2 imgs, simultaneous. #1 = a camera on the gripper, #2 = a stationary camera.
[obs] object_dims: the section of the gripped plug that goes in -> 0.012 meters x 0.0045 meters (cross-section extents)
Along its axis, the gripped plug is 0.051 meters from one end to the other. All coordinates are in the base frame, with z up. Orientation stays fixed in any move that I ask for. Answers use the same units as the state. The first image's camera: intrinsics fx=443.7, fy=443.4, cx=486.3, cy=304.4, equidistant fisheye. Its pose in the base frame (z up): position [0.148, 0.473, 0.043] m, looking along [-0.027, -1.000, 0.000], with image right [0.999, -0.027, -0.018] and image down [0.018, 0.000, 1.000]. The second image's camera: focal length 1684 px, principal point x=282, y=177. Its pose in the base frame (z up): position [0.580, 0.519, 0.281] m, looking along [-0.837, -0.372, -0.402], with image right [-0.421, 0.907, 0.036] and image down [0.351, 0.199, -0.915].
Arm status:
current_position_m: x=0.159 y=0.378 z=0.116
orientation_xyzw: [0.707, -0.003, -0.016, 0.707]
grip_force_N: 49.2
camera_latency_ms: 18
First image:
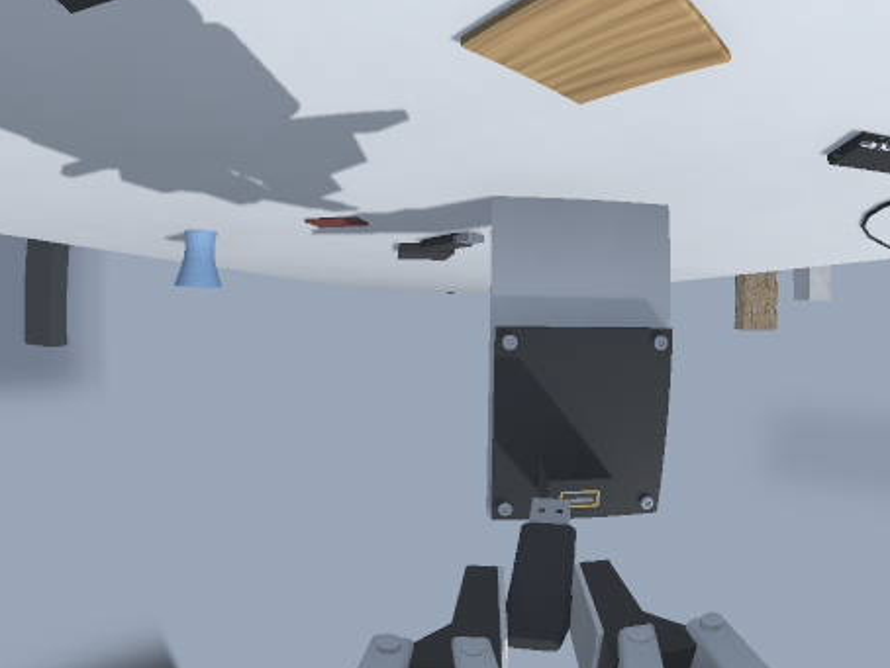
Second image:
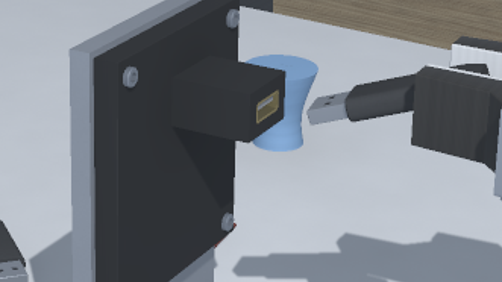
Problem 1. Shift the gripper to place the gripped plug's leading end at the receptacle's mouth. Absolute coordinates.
x=0.170 y=0.368 z=0.119
